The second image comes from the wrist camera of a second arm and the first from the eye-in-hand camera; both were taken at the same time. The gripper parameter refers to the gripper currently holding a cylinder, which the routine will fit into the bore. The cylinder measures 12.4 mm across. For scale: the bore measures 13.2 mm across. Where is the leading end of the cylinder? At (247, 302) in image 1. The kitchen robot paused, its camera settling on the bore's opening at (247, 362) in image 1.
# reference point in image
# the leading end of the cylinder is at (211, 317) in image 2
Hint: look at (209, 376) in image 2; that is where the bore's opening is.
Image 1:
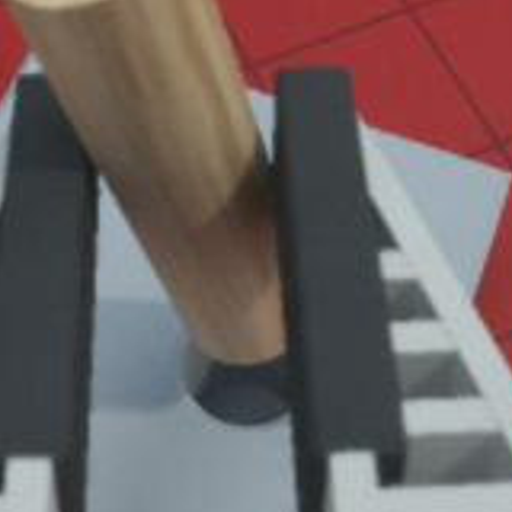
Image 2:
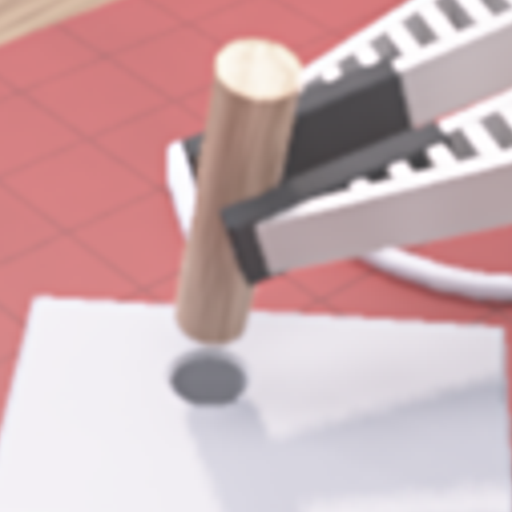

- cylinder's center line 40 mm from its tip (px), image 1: (143, 66)
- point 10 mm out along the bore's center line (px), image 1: (250, 318)
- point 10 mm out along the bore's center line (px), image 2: (210, 331)
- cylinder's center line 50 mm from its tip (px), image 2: (253, 98)
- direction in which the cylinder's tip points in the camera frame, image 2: [-0.17, 0.67, 0.73]
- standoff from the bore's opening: 13 mm
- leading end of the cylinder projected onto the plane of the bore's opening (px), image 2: (209, 377)
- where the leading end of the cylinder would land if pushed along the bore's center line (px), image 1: (244, 362)

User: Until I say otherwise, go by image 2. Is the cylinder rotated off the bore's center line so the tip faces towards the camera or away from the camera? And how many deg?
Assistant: away, 10.5°

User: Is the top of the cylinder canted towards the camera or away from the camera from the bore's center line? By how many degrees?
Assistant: towards, 10.5°
